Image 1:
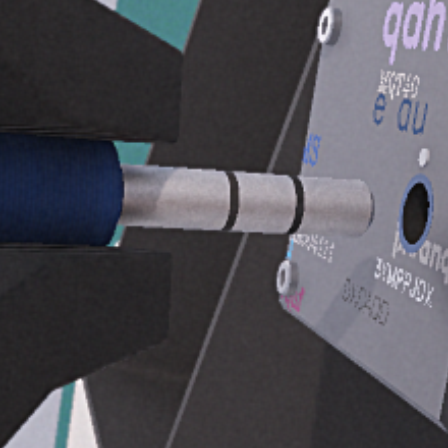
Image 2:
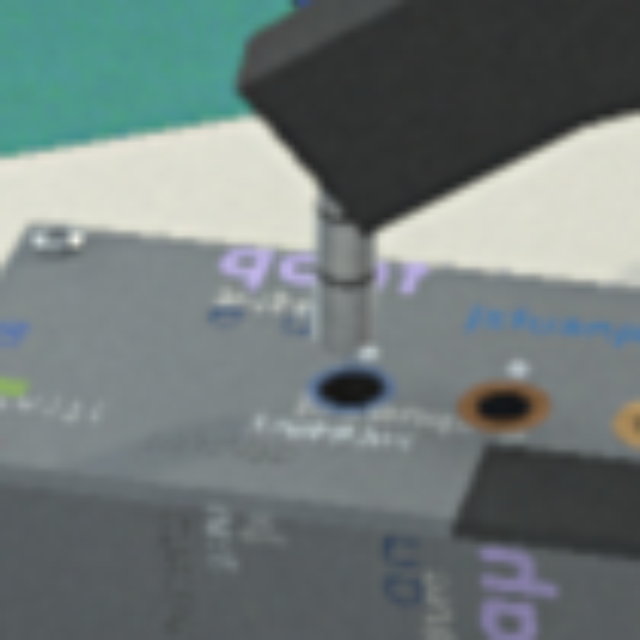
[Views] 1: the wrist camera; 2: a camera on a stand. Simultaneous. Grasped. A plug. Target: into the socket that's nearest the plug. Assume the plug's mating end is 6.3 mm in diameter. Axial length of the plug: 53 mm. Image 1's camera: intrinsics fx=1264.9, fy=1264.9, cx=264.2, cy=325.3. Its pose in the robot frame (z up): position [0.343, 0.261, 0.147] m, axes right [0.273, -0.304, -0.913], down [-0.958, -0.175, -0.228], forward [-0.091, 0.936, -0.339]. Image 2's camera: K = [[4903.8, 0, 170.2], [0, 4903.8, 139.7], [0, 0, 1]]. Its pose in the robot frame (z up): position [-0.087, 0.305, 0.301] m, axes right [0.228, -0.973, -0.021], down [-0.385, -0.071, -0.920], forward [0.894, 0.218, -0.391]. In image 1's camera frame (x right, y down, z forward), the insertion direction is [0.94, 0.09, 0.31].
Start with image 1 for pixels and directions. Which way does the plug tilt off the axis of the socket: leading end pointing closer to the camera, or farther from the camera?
farther

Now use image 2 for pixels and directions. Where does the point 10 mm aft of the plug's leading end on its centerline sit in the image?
[345, 260]

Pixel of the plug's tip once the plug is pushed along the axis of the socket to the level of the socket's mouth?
[345, 390]

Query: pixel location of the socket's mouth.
[351, 389]

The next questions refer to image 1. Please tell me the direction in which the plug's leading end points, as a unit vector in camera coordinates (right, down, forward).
[0.92, 0.02, 0.38]

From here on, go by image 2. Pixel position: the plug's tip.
[343, 341]

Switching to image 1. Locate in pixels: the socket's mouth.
[415, 213]

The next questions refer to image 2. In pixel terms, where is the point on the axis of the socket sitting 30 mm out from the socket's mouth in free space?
[338, 132]

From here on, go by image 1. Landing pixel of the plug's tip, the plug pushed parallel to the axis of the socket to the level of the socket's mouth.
[413, 215]

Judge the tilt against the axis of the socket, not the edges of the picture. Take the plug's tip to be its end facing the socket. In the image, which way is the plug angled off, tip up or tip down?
Tip up

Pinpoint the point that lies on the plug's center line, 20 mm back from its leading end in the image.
[197, 199]

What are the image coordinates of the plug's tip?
[365, 209]

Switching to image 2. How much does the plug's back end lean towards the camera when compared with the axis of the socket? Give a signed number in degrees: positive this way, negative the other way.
4
